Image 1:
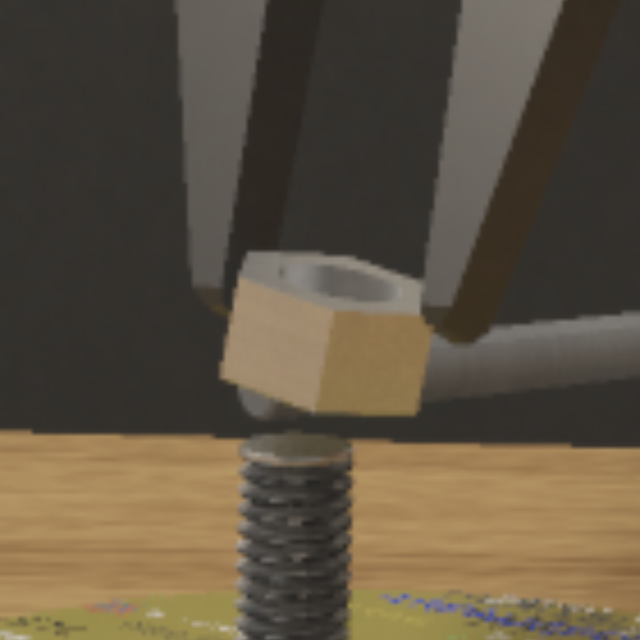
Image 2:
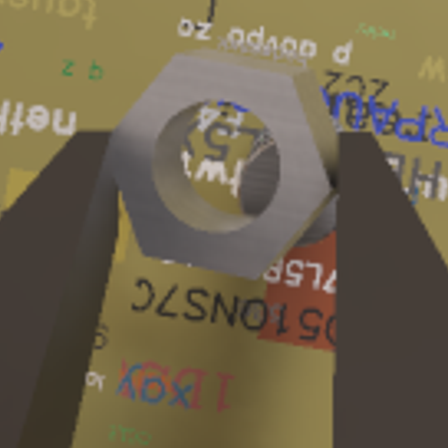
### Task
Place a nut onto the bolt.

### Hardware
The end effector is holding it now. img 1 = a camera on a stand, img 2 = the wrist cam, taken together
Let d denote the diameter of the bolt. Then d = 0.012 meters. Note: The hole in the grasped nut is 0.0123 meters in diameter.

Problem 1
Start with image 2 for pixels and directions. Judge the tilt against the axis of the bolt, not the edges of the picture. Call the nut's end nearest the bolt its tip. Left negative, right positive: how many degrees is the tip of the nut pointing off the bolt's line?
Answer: 10°

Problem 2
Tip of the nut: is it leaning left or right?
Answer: Right.

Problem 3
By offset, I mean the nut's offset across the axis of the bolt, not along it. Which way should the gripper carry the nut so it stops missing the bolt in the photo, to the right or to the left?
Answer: It should carry it to the right.

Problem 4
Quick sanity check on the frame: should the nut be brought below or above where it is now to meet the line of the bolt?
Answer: Below
